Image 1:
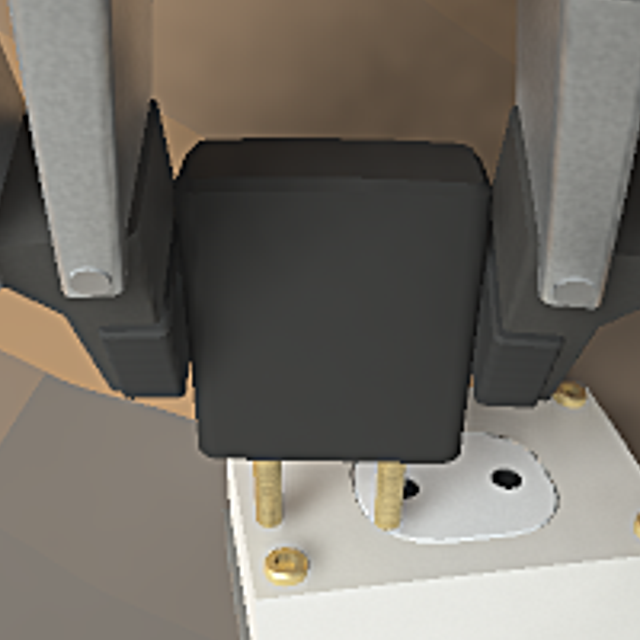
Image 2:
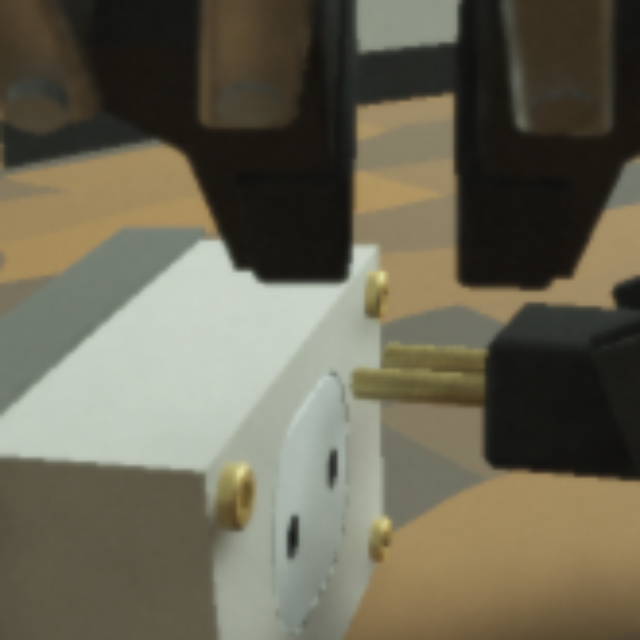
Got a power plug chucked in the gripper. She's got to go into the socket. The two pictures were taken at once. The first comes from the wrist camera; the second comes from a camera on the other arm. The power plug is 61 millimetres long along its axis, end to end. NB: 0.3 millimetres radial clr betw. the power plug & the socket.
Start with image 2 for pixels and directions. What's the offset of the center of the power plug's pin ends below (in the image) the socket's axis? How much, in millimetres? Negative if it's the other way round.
-17.9

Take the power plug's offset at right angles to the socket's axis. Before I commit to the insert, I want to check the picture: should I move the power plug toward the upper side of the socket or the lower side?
Move it toward the lower side in the picture.

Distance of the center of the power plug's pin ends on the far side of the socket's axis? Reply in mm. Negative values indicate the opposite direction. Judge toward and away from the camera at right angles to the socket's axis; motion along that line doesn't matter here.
18.2

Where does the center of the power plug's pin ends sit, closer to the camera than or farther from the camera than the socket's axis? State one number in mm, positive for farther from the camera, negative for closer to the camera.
18.2

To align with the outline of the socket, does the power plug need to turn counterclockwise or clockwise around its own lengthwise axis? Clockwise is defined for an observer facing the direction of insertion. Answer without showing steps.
counterclockwise
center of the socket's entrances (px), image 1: (455,483)
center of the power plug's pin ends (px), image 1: (328,521)
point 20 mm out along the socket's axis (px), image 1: (468,387)
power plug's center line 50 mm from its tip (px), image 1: (332,237)
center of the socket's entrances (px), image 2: (313,501)
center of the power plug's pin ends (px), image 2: (369,370)
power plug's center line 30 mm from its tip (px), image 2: (586,384)
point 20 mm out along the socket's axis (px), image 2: (470,516)
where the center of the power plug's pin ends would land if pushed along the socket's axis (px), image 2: (357,369)
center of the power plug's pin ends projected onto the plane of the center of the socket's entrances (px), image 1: (328,529)

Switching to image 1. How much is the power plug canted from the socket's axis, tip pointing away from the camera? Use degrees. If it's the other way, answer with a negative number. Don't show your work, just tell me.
1

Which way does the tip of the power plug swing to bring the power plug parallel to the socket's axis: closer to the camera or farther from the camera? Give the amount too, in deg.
closer, 1°
